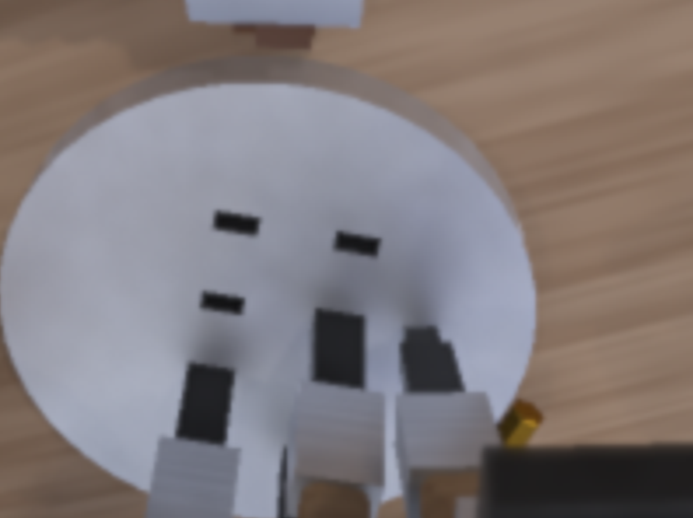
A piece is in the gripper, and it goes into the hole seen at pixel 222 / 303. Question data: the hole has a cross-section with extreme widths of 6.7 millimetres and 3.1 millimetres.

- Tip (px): (419, 331)
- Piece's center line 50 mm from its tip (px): (455, 488)
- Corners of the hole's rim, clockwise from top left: (204, 292), (243, 299), (240, 313), (201, 307)
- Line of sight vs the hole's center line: 36 degrees
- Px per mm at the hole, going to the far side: 4.8
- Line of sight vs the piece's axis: 25 degrees
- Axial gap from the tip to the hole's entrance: 1 mm
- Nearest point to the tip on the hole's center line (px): (222, 305)
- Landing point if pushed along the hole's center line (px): (419, 329)
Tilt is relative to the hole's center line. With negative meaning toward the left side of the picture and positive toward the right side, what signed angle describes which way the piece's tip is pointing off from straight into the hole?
-2°
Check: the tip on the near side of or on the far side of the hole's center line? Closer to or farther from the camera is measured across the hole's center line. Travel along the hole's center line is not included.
Far side
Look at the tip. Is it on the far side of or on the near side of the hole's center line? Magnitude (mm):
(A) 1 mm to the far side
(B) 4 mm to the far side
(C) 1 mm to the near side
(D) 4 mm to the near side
B
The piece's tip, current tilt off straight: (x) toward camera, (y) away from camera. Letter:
y
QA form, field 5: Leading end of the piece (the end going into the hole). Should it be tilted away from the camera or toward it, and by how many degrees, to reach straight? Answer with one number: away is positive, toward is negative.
-13°
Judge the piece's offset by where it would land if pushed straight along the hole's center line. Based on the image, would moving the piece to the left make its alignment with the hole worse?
No
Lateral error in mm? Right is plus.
34 mm
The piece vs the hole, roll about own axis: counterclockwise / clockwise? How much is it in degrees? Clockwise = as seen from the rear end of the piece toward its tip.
Hard to tell from this view: somewhere between 1 degree clockwise and 29 degrees counterclockwise. A closer look or another angle would help.
